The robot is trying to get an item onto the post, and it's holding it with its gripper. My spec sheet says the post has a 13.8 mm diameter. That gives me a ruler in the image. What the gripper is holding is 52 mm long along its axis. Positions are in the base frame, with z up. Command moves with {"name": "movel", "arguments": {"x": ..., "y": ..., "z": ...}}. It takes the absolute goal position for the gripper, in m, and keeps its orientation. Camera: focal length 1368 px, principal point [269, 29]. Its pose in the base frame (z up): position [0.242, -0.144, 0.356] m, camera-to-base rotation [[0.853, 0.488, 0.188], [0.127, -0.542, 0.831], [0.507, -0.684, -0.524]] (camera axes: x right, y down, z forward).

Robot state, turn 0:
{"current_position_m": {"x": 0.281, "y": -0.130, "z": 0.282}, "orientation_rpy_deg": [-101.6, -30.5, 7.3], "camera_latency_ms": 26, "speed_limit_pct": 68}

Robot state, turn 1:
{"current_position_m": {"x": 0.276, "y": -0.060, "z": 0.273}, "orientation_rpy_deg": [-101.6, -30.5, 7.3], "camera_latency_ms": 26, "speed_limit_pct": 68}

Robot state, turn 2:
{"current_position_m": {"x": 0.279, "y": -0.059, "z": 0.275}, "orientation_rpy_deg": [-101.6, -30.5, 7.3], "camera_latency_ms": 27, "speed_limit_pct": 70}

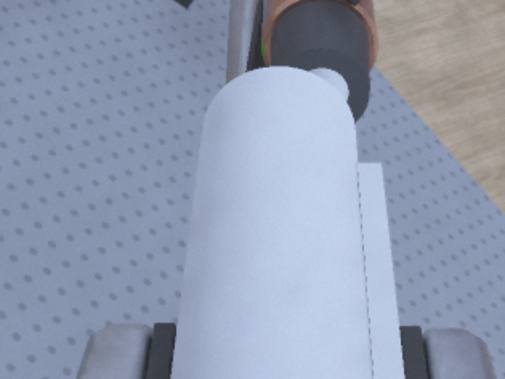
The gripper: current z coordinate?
0.275

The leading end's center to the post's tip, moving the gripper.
{"name": "movel", "arguments": {"x": 0.286, "y": -0.047, "z": 0.270}}
